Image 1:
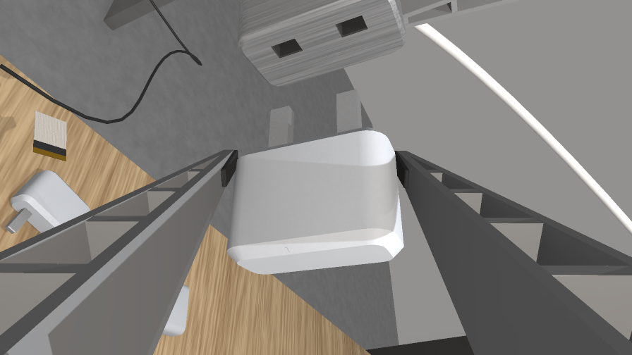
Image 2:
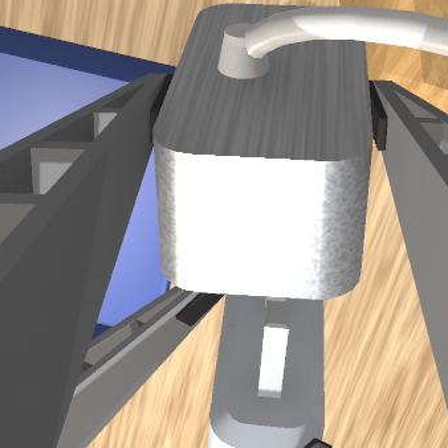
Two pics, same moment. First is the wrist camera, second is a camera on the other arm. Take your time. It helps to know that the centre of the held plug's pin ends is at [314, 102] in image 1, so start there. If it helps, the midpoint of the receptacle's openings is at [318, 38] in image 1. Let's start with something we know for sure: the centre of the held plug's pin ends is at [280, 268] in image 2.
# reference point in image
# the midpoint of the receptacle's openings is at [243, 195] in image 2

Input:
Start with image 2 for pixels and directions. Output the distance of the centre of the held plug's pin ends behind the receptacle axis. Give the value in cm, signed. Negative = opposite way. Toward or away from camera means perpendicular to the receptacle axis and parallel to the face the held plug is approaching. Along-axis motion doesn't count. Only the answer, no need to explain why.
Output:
0.46

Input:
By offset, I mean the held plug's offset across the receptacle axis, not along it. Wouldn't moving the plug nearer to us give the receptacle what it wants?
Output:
Yes

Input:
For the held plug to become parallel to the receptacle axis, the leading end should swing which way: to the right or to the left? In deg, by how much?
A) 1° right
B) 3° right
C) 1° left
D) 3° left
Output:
D

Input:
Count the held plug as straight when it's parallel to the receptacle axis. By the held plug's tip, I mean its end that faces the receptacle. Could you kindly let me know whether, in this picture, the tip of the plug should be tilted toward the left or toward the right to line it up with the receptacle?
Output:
The tip should be tilted toward the left.

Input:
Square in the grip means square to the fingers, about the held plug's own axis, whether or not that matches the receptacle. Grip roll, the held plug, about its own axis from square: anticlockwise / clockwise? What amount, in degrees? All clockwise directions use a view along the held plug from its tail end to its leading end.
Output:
22° anticlockwise

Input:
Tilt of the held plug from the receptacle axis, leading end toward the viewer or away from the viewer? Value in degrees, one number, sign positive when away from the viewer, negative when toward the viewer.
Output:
-2
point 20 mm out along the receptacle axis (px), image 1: [322, 90]
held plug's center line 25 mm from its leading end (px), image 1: [314, 173]
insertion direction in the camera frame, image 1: [-0.05, -0.90, 0.43]
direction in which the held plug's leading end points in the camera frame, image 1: [0.00, -0.88, 0.47]
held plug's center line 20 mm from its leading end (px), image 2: [271, 346]
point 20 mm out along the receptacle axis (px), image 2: [243, 289]
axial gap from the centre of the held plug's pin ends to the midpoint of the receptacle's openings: 1.89 cm
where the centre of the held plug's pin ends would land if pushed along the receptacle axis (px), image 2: [282, 181]
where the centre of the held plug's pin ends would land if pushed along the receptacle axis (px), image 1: [311, 54]

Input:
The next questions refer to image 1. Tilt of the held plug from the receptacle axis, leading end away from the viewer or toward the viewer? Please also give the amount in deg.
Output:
3° away
